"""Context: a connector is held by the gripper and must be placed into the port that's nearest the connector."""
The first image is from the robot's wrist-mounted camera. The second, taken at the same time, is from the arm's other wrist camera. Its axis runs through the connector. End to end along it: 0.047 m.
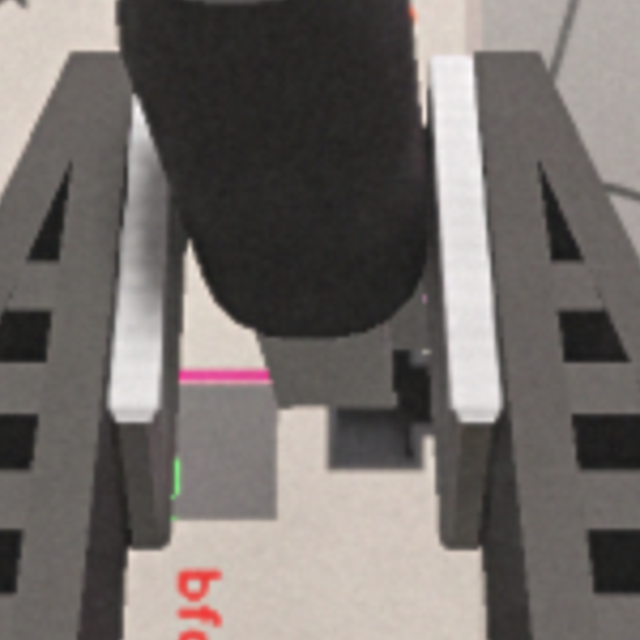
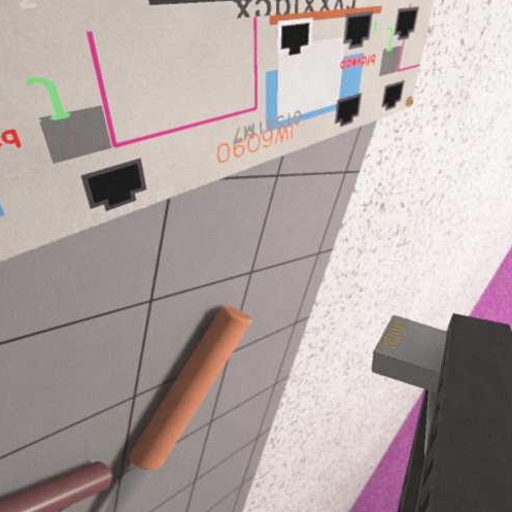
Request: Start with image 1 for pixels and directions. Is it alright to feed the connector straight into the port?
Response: Not yet. Tilt the connector's tail end 5° right and 15° down in the image, pivoting on its tip. Shift the connector 5.0 mm right. Then push it straight in.
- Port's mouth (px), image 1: (374, 393)
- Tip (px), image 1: (336, 312)
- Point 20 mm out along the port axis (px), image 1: (382, 382)
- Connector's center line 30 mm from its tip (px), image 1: (286, 79)
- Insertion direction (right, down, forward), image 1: [0.00, 0.30, 0.95]
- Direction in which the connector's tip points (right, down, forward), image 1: [0.09, 0.54, 0.84]
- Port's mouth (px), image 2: (116, 183)
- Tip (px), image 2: (381, 342)
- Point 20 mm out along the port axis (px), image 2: (172, 221)
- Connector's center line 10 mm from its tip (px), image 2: (426, 356)
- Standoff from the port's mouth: 82.5 mm
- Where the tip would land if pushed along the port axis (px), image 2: (113, 165)
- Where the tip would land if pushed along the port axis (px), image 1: (324, 388)
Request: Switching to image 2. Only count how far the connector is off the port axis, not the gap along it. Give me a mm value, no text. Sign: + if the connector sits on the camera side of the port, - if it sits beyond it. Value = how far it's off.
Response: 3.7
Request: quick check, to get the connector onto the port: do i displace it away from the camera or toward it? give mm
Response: away from the camera, 3.7 mm
